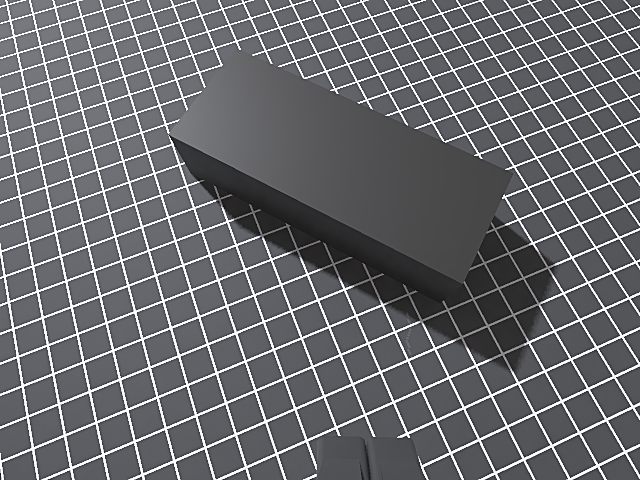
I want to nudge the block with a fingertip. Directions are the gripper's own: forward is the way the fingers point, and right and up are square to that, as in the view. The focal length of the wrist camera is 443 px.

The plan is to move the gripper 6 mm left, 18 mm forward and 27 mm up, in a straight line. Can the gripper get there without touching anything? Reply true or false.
true

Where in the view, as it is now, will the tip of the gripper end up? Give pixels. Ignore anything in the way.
(339, 326)

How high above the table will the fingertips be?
17 mm

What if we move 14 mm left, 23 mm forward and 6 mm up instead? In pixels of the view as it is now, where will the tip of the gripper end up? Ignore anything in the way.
(307, 390)
